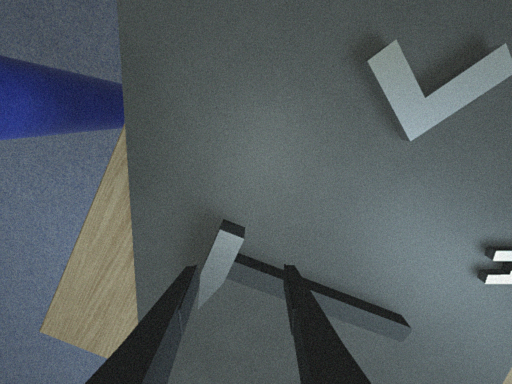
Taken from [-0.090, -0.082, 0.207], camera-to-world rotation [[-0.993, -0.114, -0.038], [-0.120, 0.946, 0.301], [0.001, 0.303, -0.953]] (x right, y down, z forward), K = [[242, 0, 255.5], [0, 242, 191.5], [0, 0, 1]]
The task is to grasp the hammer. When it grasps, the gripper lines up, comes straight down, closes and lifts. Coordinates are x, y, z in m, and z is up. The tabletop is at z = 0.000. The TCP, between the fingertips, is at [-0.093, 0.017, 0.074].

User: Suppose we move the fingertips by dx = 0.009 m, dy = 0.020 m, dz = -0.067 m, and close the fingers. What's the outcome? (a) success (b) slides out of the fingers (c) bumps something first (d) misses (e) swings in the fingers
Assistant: a

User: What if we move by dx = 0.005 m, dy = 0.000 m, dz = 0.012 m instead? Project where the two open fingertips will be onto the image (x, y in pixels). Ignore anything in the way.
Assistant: [186, 286] and [278, 286]

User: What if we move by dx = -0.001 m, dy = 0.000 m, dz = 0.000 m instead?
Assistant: [199, 275] and [284, 274]

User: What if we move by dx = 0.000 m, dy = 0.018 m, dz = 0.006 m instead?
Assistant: [195, 303] and [280, 303]

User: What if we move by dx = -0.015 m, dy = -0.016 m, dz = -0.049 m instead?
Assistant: [231, 223] and [298, 222]
